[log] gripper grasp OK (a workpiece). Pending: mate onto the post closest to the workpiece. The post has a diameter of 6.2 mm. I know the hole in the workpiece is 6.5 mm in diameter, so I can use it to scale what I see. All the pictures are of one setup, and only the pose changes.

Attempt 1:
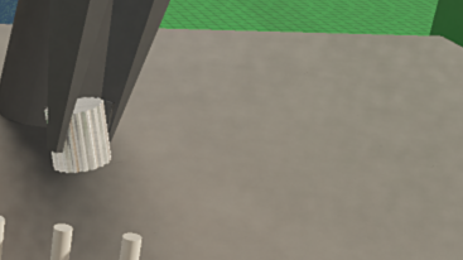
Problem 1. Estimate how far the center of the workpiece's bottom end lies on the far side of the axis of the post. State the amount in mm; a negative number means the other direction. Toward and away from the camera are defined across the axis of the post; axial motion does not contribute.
-3
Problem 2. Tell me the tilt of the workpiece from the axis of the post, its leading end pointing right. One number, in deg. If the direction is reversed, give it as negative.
14

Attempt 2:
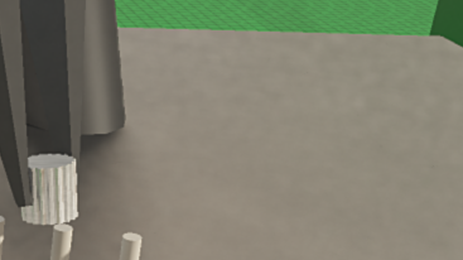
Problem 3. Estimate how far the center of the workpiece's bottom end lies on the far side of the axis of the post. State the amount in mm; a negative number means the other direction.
0
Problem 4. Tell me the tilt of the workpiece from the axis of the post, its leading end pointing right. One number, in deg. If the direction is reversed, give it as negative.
8

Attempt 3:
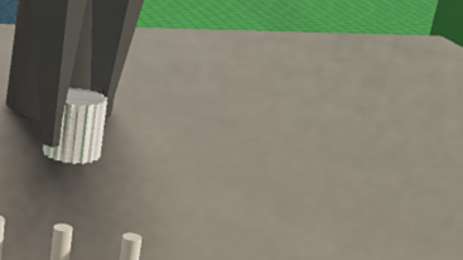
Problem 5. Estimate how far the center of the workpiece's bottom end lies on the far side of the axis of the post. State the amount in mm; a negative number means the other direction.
0
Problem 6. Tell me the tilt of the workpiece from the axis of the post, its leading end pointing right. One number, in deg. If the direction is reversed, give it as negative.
0

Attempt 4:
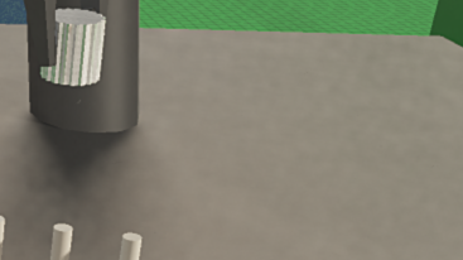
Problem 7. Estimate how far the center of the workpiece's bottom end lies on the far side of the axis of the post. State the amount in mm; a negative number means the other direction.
3
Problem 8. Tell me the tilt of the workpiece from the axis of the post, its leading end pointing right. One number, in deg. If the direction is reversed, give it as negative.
1

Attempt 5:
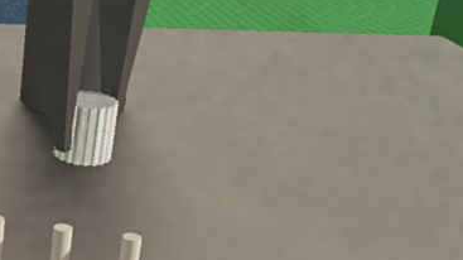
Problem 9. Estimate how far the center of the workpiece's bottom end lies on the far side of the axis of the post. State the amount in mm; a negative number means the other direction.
4
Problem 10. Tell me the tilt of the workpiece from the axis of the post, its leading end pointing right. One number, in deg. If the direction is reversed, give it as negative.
-1

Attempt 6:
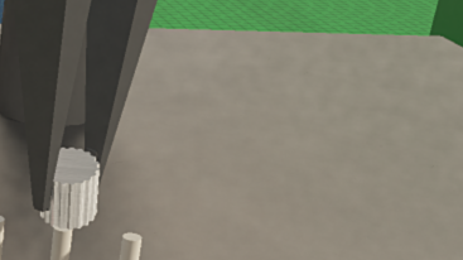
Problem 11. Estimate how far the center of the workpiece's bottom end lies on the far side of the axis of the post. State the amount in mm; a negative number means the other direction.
-5
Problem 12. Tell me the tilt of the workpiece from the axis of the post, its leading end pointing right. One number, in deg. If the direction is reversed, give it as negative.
3

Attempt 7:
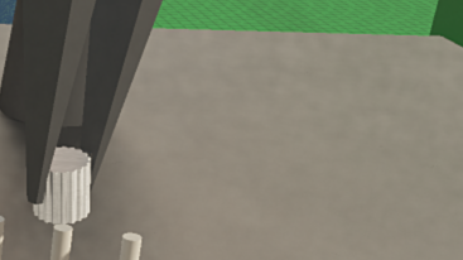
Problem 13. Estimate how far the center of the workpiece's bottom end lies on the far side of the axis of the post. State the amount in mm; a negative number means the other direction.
1
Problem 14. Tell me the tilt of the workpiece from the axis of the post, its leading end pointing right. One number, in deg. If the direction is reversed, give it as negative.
5

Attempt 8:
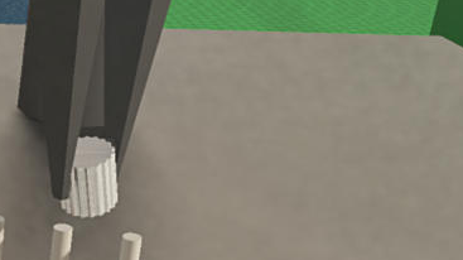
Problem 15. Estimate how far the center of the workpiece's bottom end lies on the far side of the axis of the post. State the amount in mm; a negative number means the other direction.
-1
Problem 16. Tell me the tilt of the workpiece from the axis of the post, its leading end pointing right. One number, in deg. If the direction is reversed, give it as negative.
10
